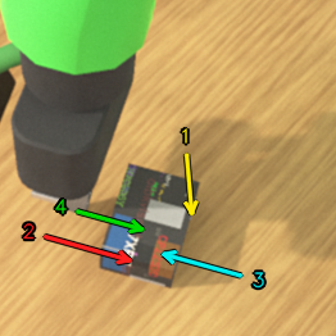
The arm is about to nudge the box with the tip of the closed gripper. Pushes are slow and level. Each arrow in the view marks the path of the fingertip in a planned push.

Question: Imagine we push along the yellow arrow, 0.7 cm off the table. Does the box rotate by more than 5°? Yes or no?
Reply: Yes
